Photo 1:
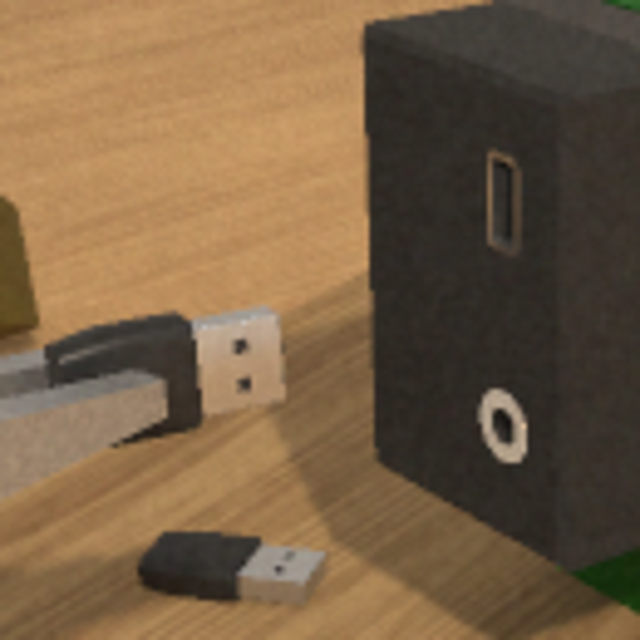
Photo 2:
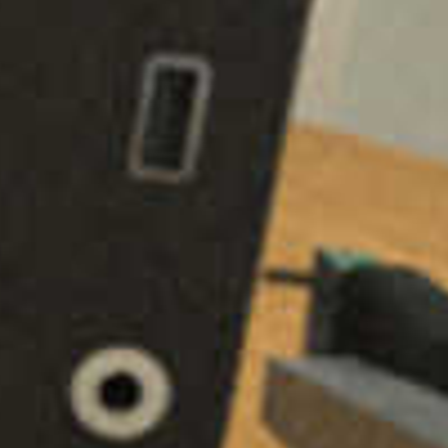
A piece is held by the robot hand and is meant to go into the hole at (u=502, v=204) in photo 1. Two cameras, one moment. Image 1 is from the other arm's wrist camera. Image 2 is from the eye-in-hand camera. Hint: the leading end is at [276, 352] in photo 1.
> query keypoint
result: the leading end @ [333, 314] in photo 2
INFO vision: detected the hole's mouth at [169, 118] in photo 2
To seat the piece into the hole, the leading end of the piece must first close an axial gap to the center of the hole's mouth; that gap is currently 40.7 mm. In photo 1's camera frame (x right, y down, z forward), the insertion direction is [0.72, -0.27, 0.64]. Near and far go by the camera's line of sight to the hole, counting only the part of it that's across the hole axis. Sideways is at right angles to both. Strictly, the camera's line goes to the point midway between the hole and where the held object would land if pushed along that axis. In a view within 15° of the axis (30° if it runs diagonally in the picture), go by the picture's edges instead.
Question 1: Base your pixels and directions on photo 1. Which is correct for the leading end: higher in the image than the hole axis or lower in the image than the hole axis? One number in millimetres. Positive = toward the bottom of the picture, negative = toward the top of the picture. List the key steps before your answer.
Leading end at [276, 352], hole at [502, 204]
Gap along the axis ≈ 40.7 mm
Pushed straight in, it lands at [521, 287]
Its miss has a component of 86.0 px toward the bottom of the picture
Scale that way ≈ 7.08 px/mm
Offset = 86.0 / 7.08 = 12.1 mm
=> 12.1

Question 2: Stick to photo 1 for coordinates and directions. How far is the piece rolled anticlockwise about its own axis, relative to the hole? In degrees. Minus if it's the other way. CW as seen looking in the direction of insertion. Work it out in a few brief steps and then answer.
Across its leading end, its midline runs from [272, 309] to [280, 395]
Matched to the hole, that would run from [274, 310] to [279, 394]
So it's rolled about 4° anticlockwise
=> 4

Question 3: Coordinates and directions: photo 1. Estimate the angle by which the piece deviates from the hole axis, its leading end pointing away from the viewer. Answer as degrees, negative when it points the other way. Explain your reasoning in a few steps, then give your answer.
If it were straight, the piece would be seen about 61° from end-on
It's seen about 69° from end-on
Its tail end leans 69 - 61 = 8° away from the viewer, so its leading end points toward the viewer
=> -8
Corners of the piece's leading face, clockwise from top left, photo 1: [265, 304], [280, 313], [287, 400], [273, 390]
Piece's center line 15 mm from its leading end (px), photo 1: [167, 374]
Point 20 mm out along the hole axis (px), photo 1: [385, 231]
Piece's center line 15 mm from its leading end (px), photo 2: [385, 367]
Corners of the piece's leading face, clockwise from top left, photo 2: [313, 245], [370, 250], [353, 382], [298, 376]
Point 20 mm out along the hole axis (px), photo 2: [226, 145]
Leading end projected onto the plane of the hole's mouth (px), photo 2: [189, 215]
